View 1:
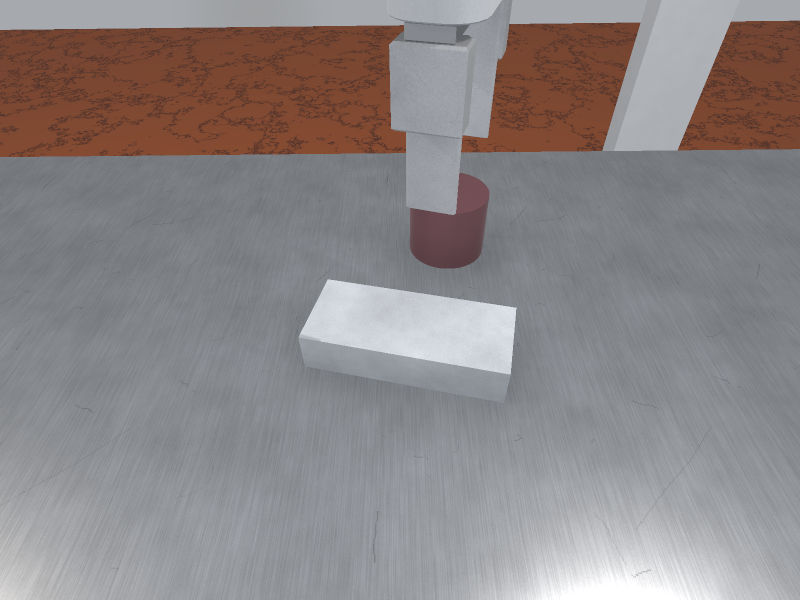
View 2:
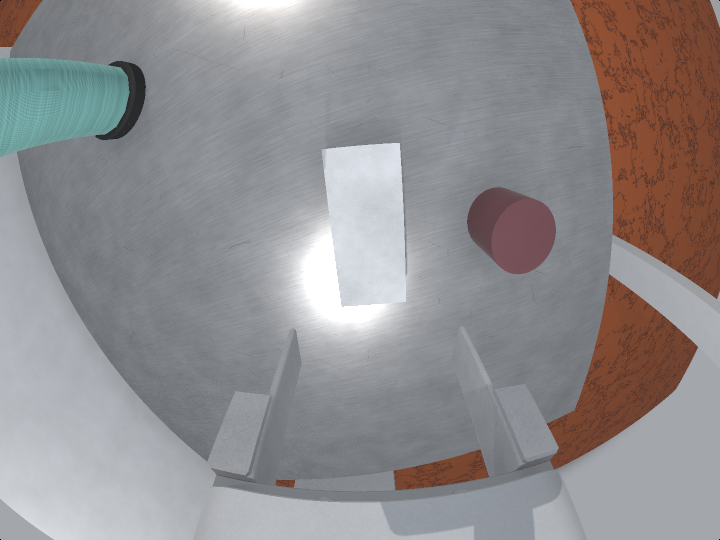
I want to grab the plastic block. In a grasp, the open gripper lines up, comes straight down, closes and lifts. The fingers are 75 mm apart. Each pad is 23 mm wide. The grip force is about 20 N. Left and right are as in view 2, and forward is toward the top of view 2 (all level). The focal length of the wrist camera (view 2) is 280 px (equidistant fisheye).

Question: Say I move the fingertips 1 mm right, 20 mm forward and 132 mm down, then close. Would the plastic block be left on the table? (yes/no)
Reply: no
